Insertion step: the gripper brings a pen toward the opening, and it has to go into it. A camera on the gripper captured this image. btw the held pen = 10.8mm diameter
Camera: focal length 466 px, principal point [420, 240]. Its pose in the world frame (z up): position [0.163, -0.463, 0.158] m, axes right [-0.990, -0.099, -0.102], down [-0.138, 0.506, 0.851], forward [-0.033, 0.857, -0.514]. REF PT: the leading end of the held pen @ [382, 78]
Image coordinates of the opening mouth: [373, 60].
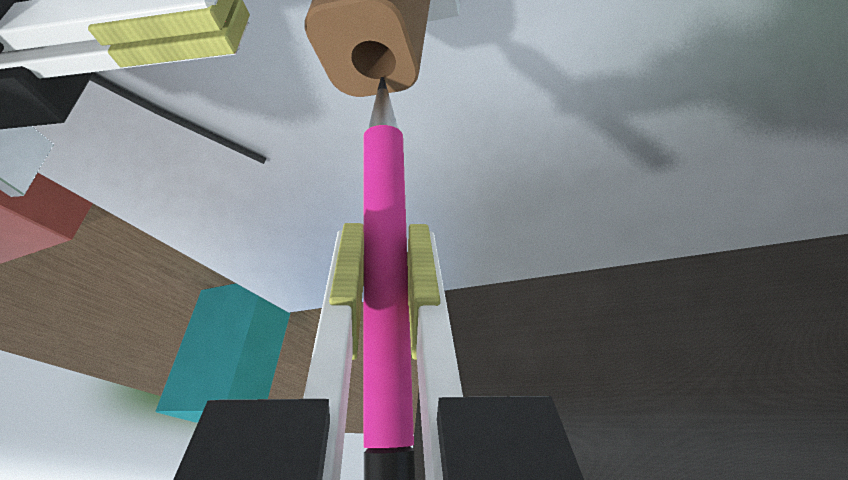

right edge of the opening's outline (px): [395, 66]
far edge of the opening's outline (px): [369, 77]
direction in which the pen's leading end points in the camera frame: [-0.04, -0.94, 0.35]

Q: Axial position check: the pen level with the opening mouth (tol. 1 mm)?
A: yes
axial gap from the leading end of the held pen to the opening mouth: 0.3 mm
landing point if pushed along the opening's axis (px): [382, 77]
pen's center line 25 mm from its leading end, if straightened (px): [368, 142]
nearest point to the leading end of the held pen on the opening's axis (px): [373, 61]

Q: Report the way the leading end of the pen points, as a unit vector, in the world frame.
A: [0.16, -0.17, -0.97]

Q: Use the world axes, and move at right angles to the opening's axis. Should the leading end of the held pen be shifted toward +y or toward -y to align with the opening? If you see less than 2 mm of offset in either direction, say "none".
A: -y

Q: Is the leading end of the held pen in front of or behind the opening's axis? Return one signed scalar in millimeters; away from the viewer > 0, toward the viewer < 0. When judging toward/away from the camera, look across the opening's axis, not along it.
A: 4.9

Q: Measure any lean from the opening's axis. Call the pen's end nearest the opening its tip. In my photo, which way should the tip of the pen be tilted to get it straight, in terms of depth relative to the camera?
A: Away from the camera

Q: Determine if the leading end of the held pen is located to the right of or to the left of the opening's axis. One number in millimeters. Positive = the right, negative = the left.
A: 3.5

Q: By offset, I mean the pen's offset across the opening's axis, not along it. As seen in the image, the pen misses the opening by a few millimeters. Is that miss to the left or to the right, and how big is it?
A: To the right, 3.5 mm

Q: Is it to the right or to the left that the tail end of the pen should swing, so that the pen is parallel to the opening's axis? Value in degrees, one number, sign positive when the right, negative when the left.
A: -11

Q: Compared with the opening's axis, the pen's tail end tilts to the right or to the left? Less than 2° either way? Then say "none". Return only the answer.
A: right

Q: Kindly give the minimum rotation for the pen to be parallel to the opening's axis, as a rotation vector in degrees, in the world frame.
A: [10, 9, 0]
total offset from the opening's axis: 6.0 mm
